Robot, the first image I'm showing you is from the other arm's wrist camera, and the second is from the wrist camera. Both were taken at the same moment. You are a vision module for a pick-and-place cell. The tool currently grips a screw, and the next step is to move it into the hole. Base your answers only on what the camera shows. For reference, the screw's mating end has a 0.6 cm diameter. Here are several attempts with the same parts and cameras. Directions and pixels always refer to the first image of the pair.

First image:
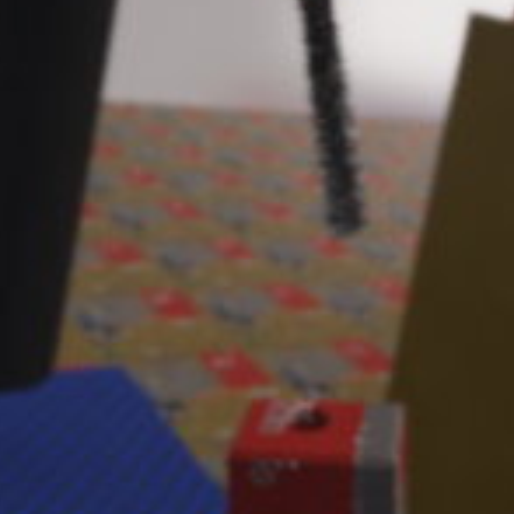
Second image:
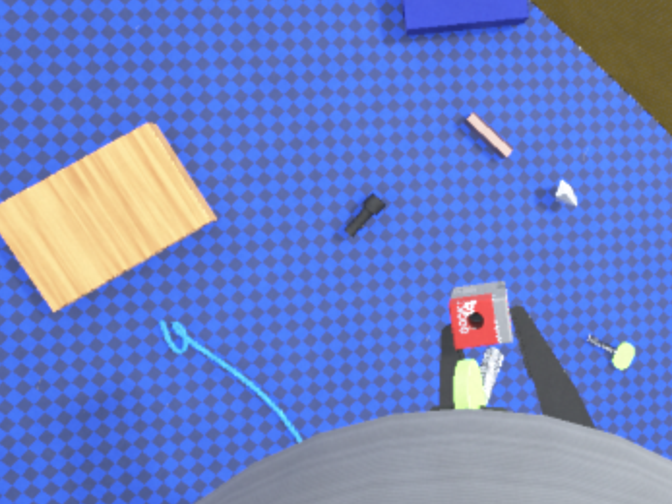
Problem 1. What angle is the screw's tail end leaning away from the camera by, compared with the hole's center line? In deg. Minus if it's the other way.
+2
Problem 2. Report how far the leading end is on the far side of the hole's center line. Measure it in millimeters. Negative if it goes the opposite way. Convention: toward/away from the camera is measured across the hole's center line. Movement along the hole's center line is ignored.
-5.1
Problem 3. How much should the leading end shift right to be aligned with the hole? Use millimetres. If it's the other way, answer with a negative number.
-5.9
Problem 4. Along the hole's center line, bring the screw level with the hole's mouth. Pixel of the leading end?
(351, 437)
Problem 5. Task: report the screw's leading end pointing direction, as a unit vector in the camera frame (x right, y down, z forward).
[0.15, 0.98, 0.14]

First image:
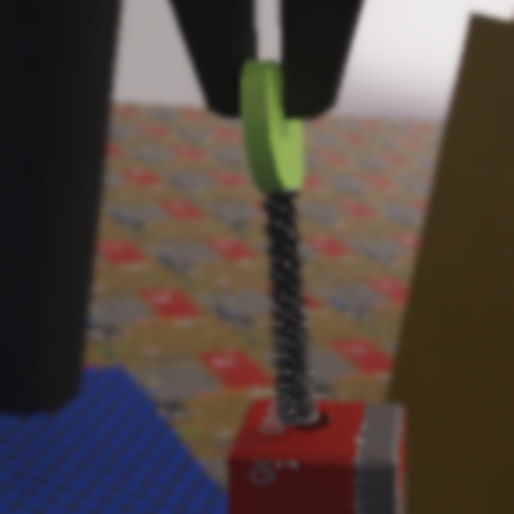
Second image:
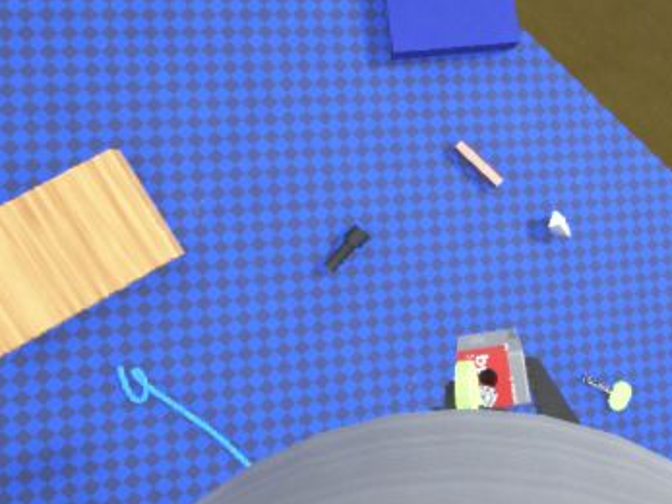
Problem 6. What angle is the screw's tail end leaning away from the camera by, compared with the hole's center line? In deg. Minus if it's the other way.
+16
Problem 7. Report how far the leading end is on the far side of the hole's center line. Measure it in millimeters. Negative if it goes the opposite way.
-4.3
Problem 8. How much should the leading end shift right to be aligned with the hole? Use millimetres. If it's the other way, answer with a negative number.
+1.5
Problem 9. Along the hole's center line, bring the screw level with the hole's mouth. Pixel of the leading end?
(297, 435)
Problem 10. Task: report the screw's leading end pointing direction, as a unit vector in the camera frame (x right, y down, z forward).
[0.08, 0.99, -0.10]

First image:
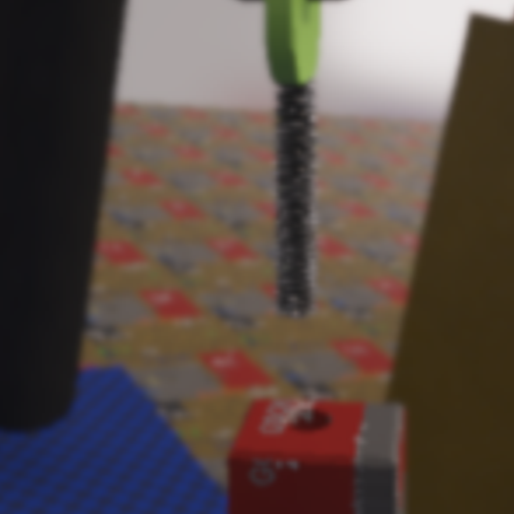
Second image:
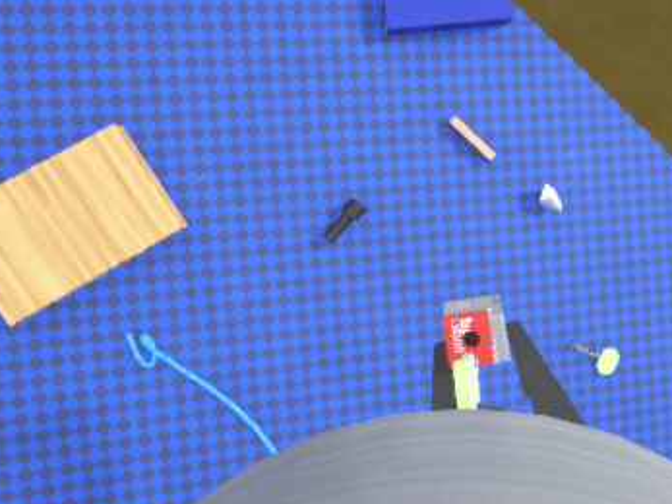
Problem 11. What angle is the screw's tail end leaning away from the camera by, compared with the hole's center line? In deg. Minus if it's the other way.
+3
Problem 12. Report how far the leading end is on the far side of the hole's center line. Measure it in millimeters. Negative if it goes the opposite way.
-1.7
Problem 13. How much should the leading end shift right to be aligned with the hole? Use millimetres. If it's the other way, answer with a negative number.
+1.3
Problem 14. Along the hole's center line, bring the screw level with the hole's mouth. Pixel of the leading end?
(298, 425)
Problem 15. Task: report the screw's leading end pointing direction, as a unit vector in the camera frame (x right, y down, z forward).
[0.00, 0.99, 0.14]
